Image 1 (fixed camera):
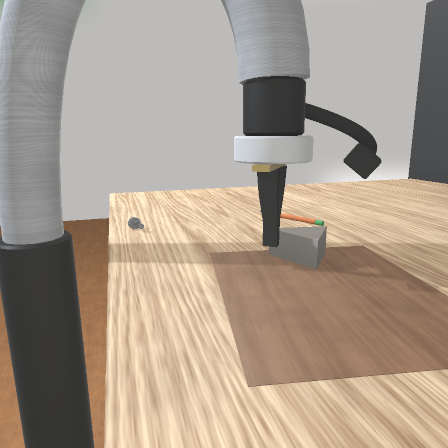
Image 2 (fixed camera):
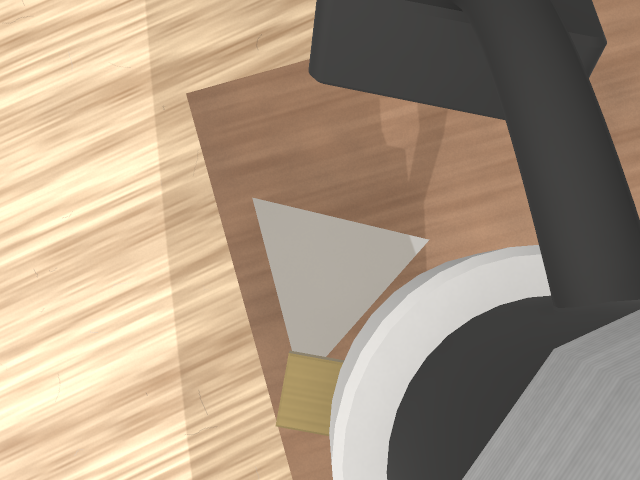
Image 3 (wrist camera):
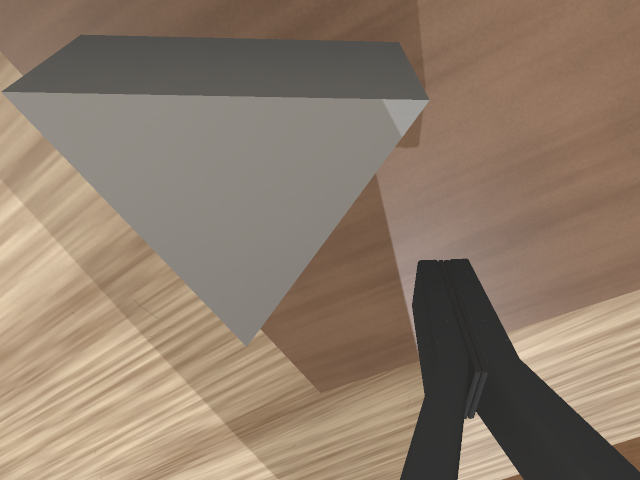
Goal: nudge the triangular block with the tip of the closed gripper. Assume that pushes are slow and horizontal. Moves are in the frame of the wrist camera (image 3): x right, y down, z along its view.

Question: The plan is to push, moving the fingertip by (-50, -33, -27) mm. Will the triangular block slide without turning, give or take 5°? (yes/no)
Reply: no

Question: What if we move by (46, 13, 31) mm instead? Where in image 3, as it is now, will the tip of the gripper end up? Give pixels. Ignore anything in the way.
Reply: (561, 316)

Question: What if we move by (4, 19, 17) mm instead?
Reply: (437, 346)

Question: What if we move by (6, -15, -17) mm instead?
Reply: (490, 220)
